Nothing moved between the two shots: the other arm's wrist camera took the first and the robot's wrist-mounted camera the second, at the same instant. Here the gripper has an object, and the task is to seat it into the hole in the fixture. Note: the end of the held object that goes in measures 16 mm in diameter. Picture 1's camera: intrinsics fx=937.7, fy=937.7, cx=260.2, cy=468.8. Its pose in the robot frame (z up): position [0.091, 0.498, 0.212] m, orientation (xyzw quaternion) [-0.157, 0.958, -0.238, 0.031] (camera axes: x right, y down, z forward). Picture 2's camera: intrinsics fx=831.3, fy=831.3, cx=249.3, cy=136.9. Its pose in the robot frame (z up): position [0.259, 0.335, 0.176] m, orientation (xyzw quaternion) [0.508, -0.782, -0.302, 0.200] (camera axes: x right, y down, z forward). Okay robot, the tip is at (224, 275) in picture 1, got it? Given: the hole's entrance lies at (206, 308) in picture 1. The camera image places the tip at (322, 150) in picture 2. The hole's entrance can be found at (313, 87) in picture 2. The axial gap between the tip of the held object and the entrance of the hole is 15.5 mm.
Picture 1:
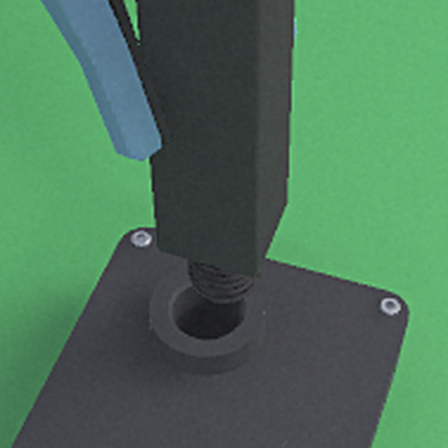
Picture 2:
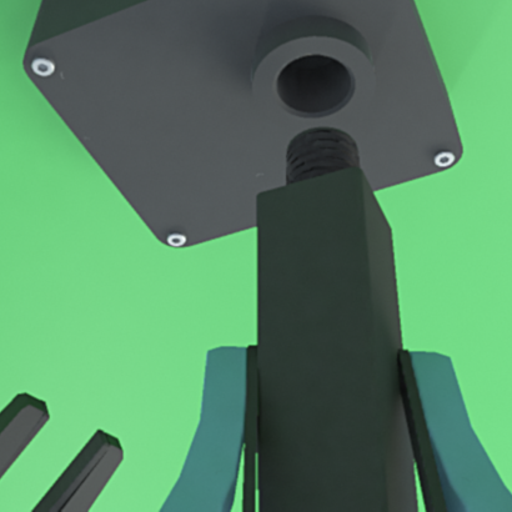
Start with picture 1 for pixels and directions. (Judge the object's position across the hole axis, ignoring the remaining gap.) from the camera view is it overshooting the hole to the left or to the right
to the right
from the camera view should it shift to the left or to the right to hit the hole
to the left
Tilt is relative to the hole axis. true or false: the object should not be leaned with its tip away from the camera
true
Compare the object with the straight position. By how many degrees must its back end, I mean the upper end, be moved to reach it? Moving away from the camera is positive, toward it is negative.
+3°
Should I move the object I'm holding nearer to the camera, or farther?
I should move it farther.
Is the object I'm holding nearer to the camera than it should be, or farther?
It's nearer than it should be.
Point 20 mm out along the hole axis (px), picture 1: (203, 252)
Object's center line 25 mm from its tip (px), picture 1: (222, 199)
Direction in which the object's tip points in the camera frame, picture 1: [-0.02, 0.42, 0.91]
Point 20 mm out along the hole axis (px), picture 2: (319, 147)
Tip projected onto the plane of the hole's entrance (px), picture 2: (317, 104)
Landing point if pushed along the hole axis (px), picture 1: (225, 317)
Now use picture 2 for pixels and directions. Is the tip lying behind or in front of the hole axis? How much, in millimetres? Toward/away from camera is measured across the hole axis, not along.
5.3 mm behind
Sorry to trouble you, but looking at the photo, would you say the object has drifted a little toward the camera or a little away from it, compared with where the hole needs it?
away
